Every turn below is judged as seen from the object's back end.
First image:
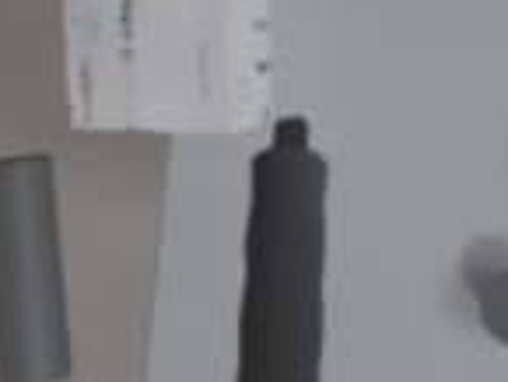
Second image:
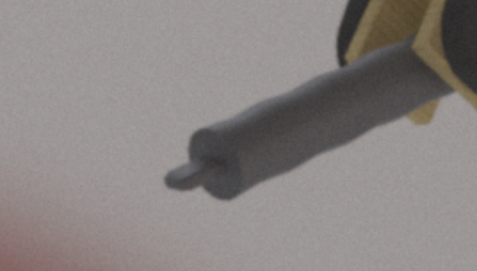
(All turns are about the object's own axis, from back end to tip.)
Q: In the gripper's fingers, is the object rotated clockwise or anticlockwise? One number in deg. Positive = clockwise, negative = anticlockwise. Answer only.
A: -12.4
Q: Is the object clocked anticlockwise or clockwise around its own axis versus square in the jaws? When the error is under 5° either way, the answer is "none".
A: anticlockwise
